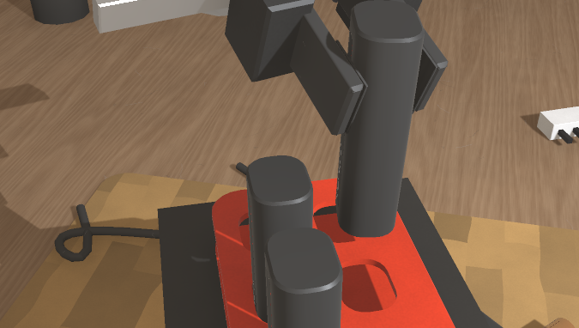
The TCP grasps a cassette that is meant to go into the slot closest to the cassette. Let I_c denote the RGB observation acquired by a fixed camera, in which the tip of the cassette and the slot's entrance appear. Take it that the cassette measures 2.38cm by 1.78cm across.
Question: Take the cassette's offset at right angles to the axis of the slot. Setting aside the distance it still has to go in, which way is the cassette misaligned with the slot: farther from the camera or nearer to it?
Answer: Farther

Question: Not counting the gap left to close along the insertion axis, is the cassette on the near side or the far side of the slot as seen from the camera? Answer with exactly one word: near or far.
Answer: far

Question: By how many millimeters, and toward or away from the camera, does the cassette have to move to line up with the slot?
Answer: 5.1 mm toward the camera.

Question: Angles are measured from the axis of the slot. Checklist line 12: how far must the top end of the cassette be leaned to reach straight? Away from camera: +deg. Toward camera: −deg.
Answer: 1.8°

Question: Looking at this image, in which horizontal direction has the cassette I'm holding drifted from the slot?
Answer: To the left.

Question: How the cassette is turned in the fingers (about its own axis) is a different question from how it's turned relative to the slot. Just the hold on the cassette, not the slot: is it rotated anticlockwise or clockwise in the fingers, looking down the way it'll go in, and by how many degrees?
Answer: Clockwise, 26.2°

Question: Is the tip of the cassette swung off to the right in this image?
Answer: No.

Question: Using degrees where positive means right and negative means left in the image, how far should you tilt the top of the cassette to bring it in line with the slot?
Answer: -2.2°

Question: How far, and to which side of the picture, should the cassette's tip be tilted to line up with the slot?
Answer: 2.2° to the right

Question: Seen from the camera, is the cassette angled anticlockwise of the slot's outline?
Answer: No

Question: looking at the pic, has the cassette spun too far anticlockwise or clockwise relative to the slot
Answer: clockwise

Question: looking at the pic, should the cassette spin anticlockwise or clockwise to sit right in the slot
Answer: anticlockwise
